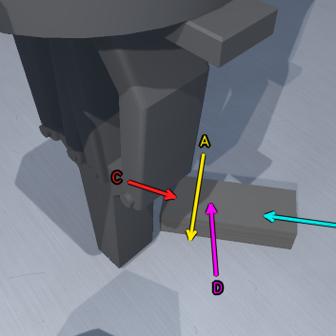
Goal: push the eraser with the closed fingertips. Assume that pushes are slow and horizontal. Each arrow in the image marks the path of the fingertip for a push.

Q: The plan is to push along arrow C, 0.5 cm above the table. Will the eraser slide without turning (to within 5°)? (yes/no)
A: yes

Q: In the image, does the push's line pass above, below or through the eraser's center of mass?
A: Through it

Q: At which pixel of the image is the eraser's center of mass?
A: [227, 210]

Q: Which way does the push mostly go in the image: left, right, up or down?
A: right

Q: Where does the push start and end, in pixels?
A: From [129, 182] to [174, 196]
